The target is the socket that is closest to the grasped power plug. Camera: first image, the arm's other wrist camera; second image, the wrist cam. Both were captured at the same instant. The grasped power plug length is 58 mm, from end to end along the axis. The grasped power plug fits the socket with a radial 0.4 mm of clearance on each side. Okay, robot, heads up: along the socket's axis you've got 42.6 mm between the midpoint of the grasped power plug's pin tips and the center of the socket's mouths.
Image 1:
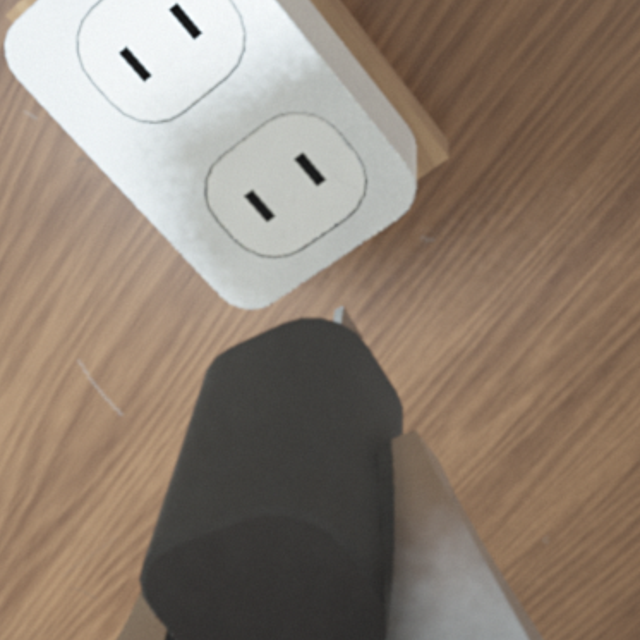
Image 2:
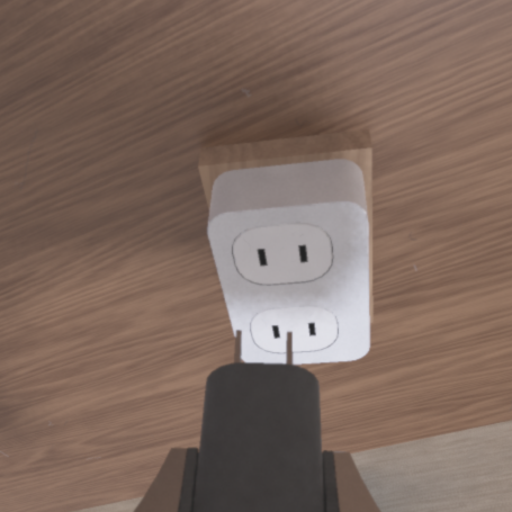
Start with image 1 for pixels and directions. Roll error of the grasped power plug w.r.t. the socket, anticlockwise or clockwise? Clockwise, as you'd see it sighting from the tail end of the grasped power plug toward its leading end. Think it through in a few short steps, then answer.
Across its leading end, its midline runs from [276, 354] to [353, 320]
Matched to the socket, that would run from [280, 359] to [349, 315]
So it's rolled about 9° clockwise
Answer: Clockwise
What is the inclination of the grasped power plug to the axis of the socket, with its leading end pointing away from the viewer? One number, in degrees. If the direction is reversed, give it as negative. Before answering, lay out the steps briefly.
If it were straight, the grasped power plug would be seen about 32° from end-on
It's seen about 32° from end-on
Its tail end leans 32 - 32 = 0°
Answer: 0
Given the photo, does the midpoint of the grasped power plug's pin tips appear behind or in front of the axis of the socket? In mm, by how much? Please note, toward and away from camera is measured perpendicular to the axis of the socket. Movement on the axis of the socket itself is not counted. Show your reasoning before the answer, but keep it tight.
Image 1: leading end at [314, 337], socket at [284, 188]
Image 2: leading end at [264, 337], socket at [282, 255]
Let g be the gap along the axis, d the offset away from image 1's camera, and s the offset to the right in image 1
s ≈ 10.7 mm
In image 1 it looks 21.6 mm out along the axis: 0.42 g + 0.91 d - 0.06 s = 21.6
In image 2 it looks 20.6 mm out along the axis: 0.67 g - 0.54 d - 0.51 s = 20.6
Solving: g = 42.7 mm, d = 4.7 mm
Answer: Behind, 4.7 mm
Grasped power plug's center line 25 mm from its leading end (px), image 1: [297, 431]
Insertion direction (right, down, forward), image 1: [0.11, -0.52, 0.85]
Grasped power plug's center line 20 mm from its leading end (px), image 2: [262, 403]
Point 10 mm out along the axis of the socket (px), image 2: [282, 278]
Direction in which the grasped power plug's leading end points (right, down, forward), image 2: [0.03, -0.78, 0.62]
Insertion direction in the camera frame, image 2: [0.04, -0.78, 0.62]
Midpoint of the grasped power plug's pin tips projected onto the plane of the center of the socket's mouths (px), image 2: [268, 228]
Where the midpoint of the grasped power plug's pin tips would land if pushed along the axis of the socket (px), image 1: [333, 222]
